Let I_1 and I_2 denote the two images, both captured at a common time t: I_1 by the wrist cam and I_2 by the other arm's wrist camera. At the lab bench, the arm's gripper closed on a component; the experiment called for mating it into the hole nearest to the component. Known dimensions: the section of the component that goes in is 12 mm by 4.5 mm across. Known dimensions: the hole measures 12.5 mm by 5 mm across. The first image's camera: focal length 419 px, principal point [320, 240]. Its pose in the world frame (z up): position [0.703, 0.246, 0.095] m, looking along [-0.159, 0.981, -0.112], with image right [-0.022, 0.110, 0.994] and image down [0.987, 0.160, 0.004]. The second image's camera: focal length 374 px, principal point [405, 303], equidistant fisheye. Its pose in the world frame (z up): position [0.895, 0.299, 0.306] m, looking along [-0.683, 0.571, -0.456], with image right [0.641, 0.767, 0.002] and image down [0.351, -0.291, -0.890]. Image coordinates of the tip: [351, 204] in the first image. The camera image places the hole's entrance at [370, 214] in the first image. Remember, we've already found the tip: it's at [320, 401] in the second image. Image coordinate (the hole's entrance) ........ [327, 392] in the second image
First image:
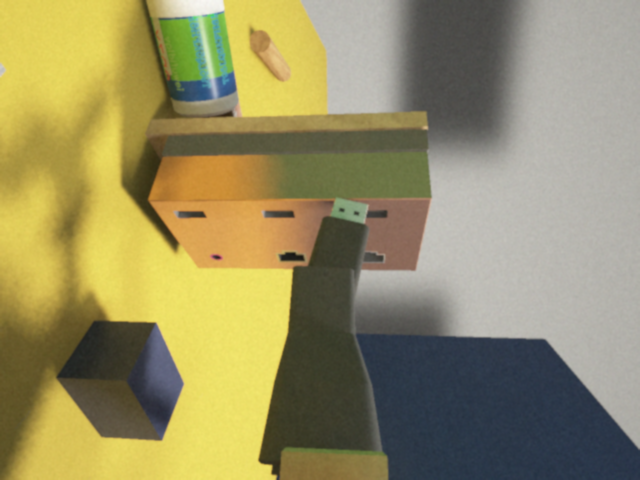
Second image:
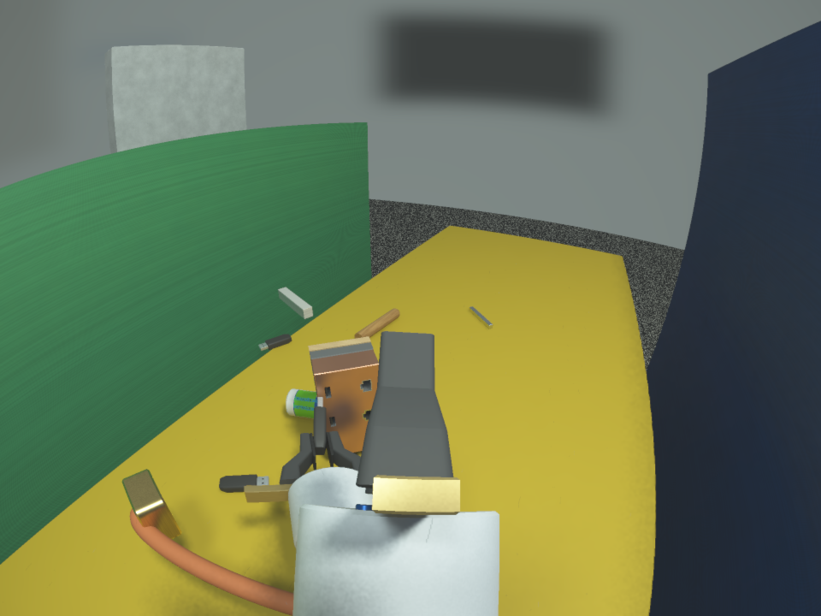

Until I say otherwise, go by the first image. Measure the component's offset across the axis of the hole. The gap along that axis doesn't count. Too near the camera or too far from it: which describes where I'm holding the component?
Too near the camera.

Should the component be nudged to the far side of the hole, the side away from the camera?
Yes

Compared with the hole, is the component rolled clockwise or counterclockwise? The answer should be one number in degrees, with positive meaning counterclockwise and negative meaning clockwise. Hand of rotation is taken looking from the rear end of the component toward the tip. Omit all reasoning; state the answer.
-9

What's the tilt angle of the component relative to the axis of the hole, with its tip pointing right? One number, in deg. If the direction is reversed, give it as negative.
9

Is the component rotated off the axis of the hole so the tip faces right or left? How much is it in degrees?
right, 9 deg

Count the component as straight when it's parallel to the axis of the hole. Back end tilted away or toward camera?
toward

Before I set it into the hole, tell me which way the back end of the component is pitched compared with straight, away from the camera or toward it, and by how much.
Toward the camera by 9°

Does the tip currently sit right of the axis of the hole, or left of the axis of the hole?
left

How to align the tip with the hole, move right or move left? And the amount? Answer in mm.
right, 7 mm

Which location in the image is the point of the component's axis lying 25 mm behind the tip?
[337, 258]

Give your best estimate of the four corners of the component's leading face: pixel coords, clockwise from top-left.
[335, 196], [368, 204], [366, 212], [334, 205]

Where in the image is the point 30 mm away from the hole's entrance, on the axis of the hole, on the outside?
[371, 286]

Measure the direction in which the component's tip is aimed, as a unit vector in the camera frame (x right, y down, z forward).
[0.23, -0.75, 0.63]

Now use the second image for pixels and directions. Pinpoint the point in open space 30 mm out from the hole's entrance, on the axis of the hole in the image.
[333, 415]

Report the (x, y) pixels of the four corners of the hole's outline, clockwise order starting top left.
[324, 387], [330, 386], [331, 397], [326, 398]

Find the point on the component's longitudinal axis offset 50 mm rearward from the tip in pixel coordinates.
[319, 449]

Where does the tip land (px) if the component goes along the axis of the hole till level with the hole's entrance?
[320, 400]

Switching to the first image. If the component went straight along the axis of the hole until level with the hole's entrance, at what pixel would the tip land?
[351, 201]
